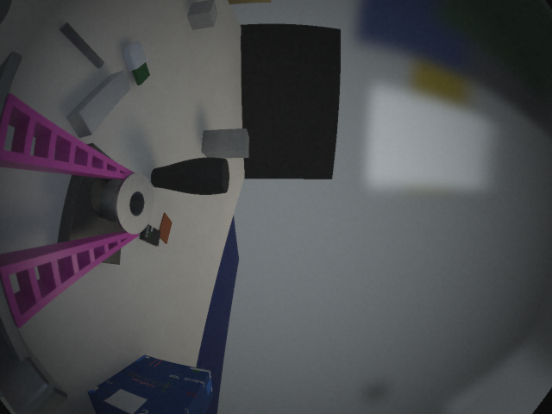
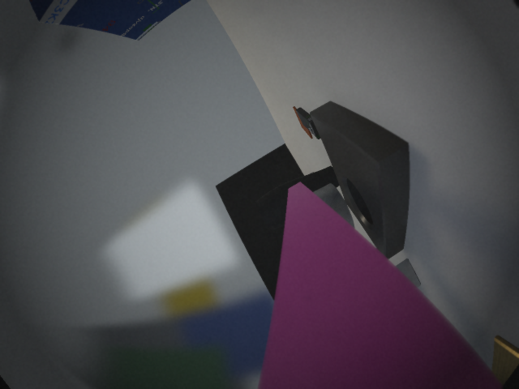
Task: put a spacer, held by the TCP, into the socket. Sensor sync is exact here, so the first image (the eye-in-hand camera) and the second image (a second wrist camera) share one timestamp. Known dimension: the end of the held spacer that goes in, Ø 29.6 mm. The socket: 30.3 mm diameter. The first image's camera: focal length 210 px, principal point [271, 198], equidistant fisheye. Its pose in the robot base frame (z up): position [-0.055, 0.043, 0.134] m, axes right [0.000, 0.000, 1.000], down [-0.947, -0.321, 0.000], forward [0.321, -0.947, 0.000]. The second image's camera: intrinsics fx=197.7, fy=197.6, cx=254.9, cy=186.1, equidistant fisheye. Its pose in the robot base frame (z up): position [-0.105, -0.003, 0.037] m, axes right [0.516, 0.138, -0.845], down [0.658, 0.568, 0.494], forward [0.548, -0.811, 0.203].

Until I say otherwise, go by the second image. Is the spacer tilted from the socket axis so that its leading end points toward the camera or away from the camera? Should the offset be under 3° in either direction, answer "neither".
away
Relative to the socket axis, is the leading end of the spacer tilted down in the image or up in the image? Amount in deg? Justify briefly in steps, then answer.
Leading end at [341, 208]
10 mm back along its center line: [325, 216]
If it were straight, that would be at [325, 217]
The difference has a component of 0.7 px up in the image
At about 1.84 px/mm, that's 0.7 / 1.84 = 0.4 mm
Its rear end leans asin(0.4 / 10) = 2° that way, so its leading end points down in the image
So: down, 2°
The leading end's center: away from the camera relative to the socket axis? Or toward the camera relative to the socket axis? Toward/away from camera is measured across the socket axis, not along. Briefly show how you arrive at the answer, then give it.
The second image: leading end at [341, 208], socket at [357, 203]
The first image: leading end at [114, 200], socket at [106, 195]
Let g be the gap along the axis, d the offset away from the second image's camera, and s the offset downward in the second image
s ≈ -2.3 mm
In the second image it looks 8.9 mm out along the axis: 0.98 g + 0.2 d = 8.9
In the first image it looks 3.7 mm across the axis (down is positive): -0.54 d - 0.84 s = 3.7
Solving: g = 9.7 mm, d = -3.3 mm
So: toward
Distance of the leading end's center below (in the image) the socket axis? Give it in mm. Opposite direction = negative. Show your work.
Leading end at [341, 208], socket at [357, 203]
Gap along the axis ≈ 9.8 mm
Pushed straight in, it lands at [356, 199]
Its miss has a component of 4.2 px up in the image
Scale that way ≈ 1.8 px/mm
Offset = 4.2 / 1.8 = 2.3 mm
So: -2.3
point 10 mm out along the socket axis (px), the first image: [115, 195]
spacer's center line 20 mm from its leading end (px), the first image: [134, 203]
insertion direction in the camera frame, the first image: [-1.00, 0.00, 0.00]
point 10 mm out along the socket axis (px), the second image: [342, 212]
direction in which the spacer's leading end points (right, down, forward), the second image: [0.89, -0.44, -0.13]
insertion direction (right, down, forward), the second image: [0.85, -0.49, -0.20]
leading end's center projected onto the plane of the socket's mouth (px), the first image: [105, 200]
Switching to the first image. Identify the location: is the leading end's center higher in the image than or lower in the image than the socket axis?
lower
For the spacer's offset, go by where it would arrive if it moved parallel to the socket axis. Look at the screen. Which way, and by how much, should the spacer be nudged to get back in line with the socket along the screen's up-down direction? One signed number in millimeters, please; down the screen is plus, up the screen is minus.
-3.7 mm
